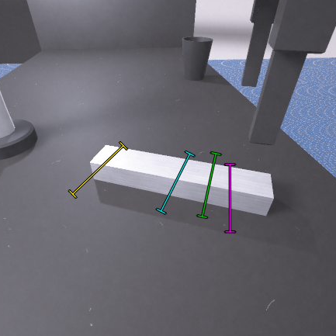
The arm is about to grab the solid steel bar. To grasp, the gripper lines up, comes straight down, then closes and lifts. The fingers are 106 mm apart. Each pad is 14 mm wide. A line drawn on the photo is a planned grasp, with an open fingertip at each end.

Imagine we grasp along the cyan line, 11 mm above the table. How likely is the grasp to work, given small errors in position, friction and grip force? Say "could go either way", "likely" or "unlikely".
likely
